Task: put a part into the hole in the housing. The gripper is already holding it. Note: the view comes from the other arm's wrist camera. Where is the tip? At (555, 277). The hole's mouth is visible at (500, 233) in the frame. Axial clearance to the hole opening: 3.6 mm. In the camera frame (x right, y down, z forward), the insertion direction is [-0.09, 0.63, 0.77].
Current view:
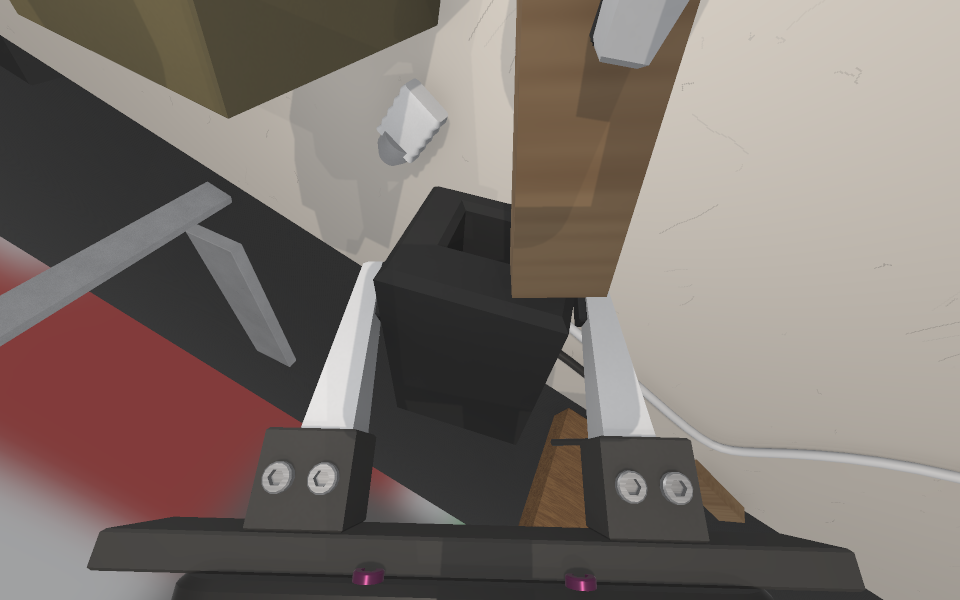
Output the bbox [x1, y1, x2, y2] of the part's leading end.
[509, 258, 606, 298]
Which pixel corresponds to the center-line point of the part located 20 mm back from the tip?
(570, 184)
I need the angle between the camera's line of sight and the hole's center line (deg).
50
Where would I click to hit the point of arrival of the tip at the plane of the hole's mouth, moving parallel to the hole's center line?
(551, 289)
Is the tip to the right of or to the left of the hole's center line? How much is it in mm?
13 mm right
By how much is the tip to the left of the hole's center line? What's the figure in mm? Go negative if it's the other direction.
-13
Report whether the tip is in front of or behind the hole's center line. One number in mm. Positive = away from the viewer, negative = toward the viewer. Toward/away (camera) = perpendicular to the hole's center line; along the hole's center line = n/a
-13
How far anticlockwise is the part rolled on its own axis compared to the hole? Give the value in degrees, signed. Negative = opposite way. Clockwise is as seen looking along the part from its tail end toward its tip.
+15
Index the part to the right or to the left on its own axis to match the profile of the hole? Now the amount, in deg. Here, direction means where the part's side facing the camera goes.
15 degrees left
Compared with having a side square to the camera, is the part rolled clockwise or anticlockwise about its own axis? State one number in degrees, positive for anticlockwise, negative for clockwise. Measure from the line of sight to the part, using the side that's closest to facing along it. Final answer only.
+13
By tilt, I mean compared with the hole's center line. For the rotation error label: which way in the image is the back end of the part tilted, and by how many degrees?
Left, 8°
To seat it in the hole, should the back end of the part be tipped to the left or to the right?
right
